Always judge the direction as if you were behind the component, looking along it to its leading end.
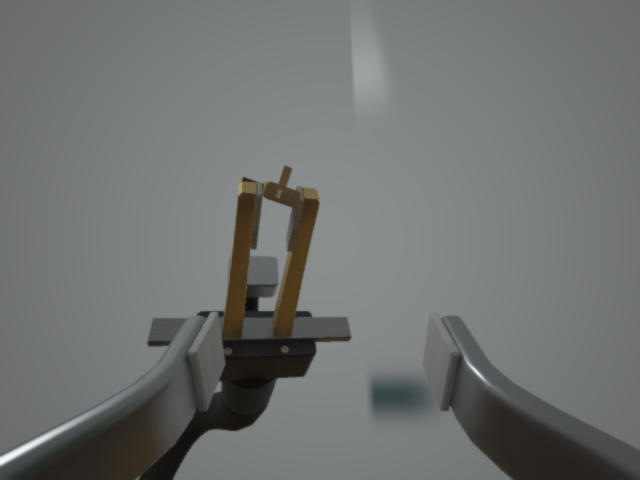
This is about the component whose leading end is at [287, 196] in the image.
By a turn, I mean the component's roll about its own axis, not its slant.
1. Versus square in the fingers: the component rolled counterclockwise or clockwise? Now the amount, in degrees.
counterclockwise, 14°
